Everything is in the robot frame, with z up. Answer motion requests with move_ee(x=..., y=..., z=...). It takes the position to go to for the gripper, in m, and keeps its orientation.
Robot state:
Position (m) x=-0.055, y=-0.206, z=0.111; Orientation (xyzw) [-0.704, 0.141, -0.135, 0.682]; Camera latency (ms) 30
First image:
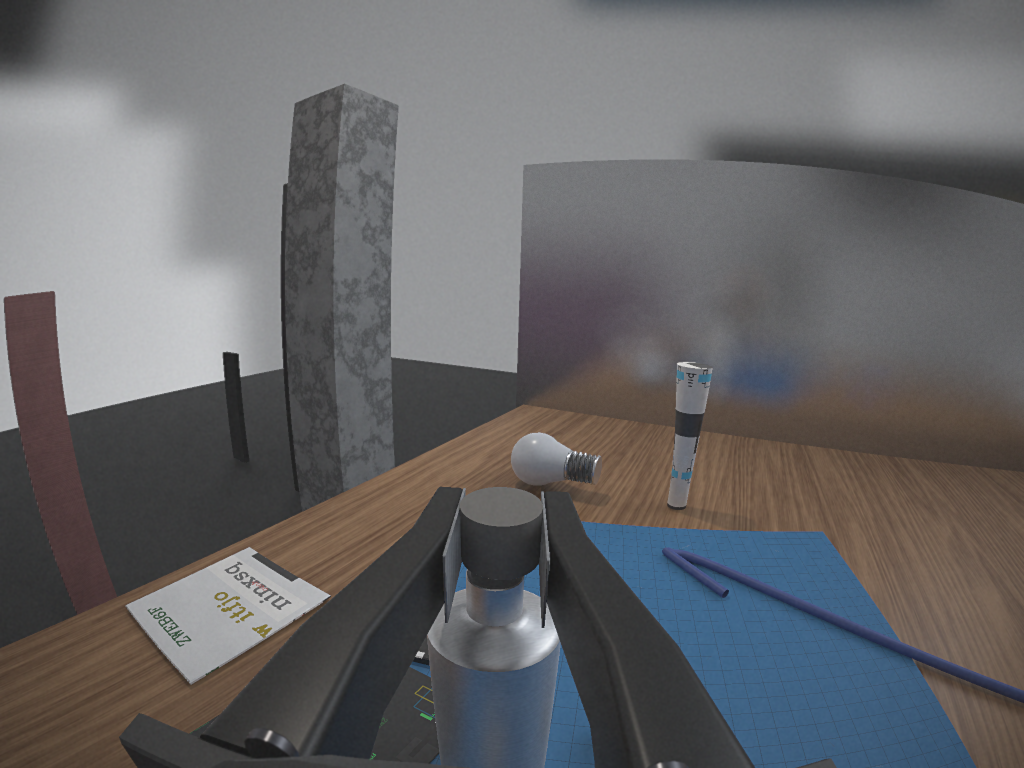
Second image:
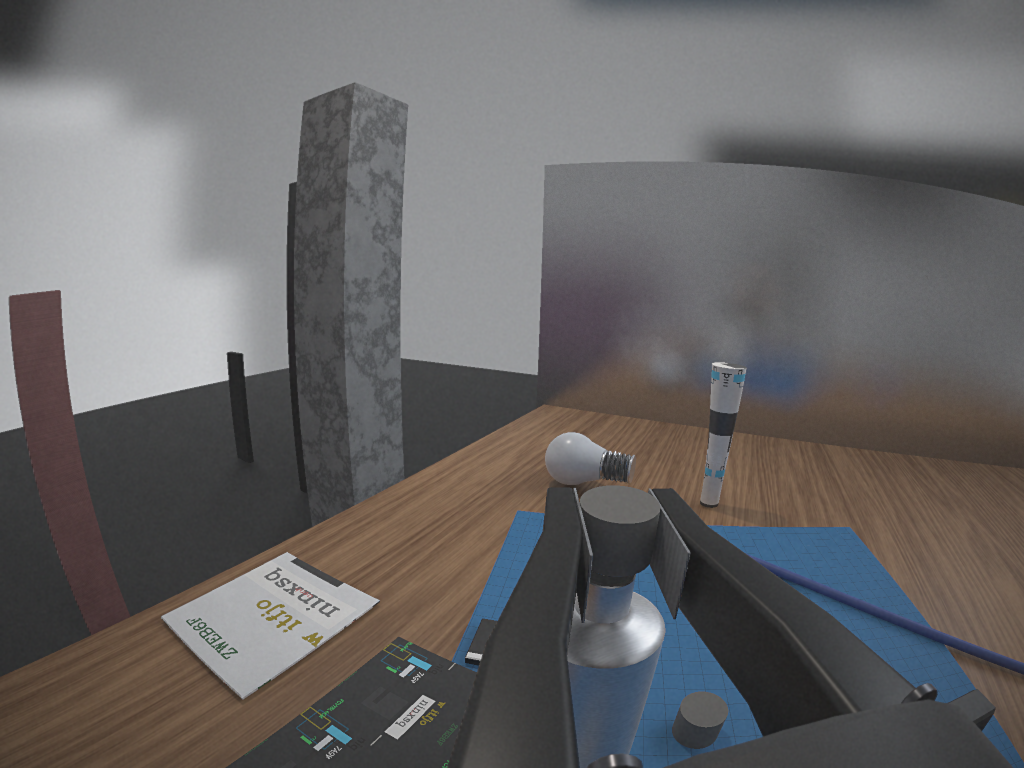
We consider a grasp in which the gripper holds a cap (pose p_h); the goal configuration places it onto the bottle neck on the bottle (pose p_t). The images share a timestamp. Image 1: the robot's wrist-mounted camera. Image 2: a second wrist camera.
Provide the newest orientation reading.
[-0.704, 0.141, -0.135, 0.682]
